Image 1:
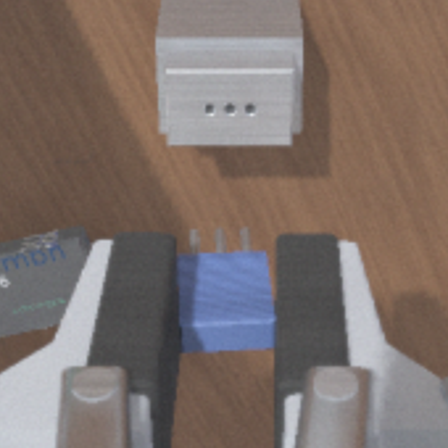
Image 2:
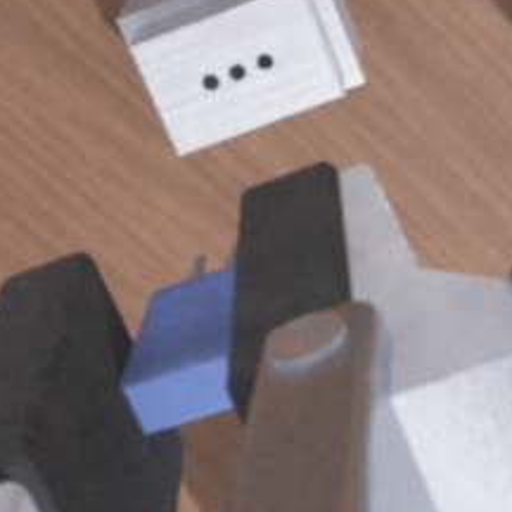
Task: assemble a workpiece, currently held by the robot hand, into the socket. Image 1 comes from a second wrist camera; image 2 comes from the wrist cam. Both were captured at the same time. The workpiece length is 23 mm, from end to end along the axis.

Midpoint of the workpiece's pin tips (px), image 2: (236, 249)
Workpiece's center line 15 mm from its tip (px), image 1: (224, 297)
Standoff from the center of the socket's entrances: 43.4 mm
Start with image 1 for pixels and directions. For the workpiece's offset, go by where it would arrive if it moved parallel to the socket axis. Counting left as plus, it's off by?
1.2 mm
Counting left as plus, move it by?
-1.2 mm
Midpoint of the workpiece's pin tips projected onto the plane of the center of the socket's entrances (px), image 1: (223, 92)
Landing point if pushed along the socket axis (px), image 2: (256, 94)
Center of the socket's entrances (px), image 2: (237, 72)
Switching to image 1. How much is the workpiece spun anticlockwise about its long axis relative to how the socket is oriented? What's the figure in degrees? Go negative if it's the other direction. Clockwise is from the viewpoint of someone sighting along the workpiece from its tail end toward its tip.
0.0
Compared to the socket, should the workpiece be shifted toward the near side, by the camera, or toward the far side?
Toward the far side, 3.3 mm.
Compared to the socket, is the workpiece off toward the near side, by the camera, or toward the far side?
Toward the near side, 3.3 mm.
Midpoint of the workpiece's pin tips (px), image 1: (219, 232)
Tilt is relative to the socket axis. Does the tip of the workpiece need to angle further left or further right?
Further right
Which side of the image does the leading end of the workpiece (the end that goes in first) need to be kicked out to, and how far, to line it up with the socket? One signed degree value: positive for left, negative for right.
-3.1°
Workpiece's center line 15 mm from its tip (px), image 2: (216, 333)
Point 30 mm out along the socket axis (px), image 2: (220, 165)
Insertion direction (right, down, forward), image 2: [0.01, -0.33, 0.94]
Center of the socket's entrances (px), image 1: (229, 109)
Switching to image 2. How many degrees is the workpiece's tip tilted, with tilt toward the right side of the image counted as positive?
2.8°
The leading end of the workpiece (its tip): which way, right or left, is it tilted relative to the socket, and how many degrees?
Right, 2.8°
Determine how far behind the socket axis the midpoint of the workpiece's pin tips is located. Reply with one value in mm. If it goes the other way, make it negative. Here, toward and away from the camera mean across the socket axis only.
2.3
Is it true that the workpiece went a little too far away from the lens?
Yes
